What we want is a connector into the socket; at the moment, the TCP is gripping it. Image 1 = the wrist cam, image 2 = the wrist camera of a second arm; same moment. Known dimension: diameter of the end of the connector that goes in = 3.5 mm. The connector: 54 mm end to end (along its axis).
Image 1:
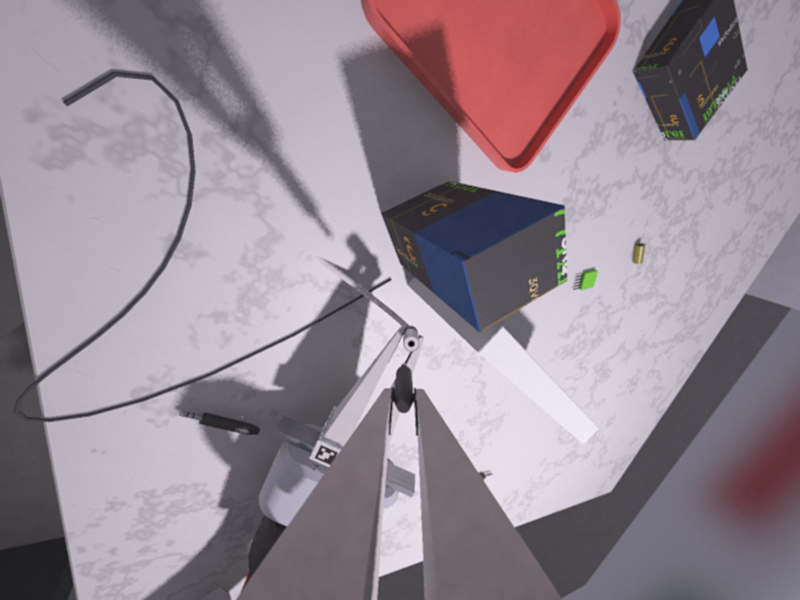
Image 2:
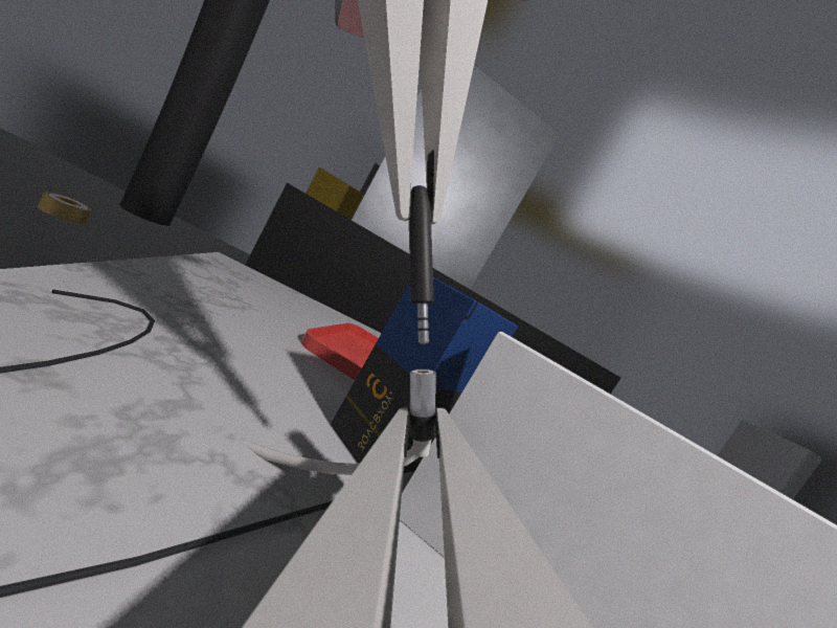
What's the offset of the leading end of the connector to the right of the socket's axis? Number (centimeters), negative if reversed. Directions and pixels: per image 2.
0.0
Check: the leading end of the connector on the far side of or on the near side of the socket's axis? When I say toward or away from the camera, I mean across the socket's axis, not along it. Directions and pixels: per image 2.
Near side
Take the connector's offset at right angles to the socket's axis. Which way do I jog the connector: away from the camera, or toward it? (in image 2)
away
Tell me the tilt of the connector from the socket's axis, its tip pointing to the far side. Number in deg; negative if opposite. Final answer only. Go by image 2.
-6
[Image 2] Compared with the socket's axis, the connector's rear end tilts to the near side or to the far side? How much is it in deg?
6 degrees to the far side
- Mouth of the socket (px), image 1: [411, 343]
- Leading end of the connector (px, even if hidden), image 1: [403, 365]
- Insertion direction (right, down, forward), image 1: [0.01, -0.15, 0.99]
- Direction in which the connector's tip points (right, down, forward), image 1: [0.01, -0.04, 1.00]
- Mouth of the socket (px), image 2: [423, 371]
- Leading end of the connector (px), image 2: [423, 343]
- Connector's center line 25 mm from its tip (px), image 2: [421, 270]
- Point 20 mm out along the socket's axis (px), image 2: [423, 317]
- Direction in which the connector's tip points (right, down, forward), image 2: [0.03, 0.99, -0.10]
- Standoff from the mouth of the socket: 1.1 cm
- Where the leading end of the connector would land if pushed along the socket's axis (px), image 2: [423, 377]
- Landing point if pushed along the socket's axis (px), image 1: [404, 358]
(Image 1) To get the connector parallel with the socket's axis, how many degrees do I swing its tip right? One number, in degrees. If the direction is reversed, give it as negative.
0
